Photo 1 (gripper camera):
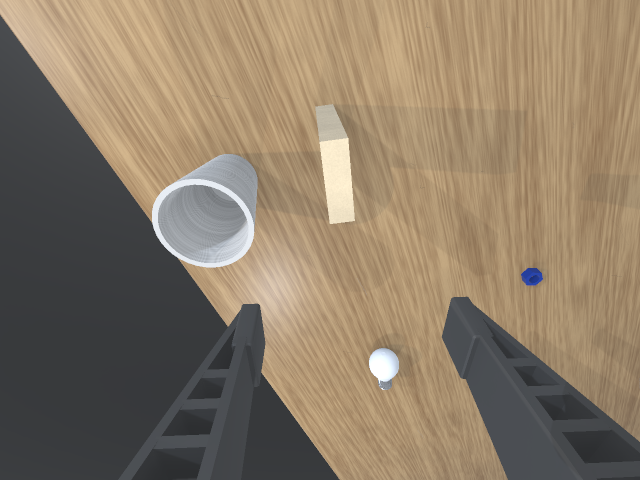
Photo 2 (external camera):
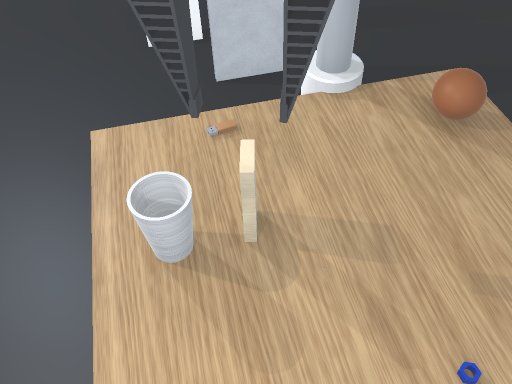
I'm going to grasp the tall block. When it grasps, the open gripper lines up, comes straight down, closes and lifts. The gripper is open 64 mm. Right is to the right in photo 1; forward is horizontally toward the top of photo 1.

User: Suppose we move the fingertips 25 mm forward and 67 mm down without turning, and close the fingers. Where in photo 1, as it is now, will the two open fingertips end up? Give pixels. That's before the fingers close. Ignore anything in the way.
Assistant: (274, 187) and (405, 183)

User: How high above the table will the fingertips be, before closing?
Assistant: 114 mm

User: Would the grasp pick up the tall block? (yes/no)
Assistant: no
